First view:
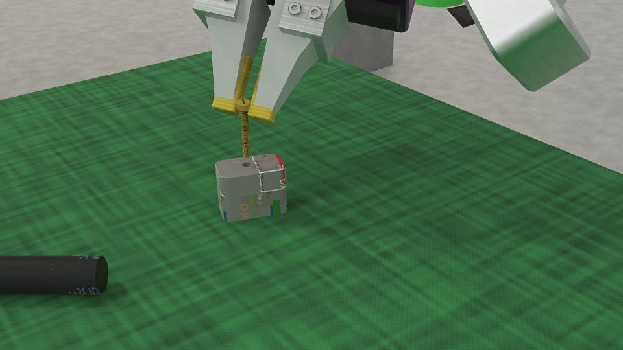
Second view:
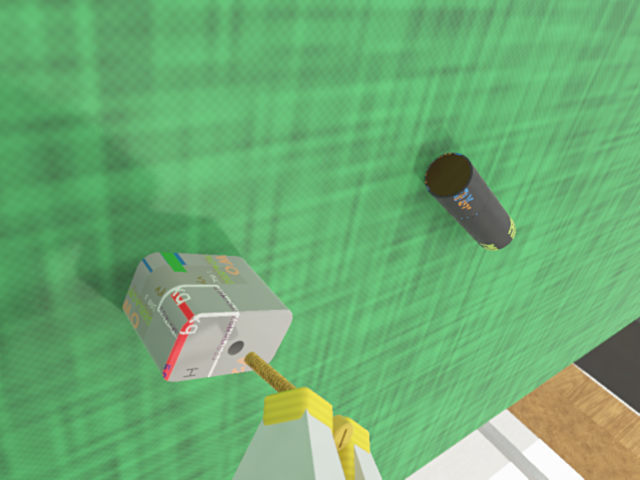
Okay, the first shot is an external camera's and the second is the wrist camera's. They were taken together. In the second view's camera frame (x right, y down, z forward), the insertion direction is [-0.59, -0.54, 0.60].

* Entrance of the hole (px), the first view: [246, 164]
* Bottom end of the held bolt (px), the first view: [246, 156]
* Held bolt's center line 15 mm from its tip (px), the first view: [244, 127]
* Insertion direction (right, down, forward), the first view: [0.03, 0.89, 0.46]
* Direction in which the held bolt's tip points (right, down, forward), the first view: [-0.01, 0.78, 0.62]
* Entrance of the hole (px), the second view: [236, 348]
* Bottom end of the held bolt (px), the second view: [249, 357]
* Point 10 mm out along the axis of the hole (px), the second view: [260, 380]
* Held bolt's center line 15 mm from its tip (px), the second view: [296, 398]
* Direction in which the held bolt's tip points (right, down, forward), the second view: [-0.67, -0.37, 0.64]
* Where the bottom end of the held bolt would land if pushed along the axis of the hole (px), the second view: [238, 343]
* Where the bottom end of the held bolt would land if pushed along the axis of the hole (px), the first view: [247, 165]

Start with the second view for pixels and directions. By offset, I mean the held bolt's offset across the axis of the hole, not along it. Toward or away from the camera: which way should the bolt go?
Away from the camera

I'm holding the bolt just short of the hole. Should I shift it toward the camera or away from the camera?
I should shift it away from the camera.

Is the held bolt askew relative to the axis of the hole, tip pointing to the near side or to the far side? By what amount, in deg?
7° to the far side

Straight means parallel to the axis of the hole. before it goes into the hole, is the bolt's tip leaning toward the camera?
no

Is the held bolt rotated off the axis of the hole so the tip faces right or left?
Left

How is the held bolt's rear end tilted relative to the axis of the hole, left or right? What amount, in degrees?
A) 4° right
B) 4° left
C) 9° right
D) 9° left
C

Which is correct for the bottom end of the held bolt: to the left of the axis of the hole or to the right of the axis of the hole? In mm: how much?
1 mm right

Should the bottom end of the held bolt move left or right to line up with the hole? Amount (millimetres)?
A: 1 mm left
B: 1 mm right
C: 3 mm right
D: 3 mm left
A

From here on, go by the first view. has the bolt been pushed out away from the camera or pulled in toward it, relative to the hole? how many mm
pulled in toward the camera, 1 mm

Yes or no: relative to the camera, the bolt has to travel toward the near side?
No
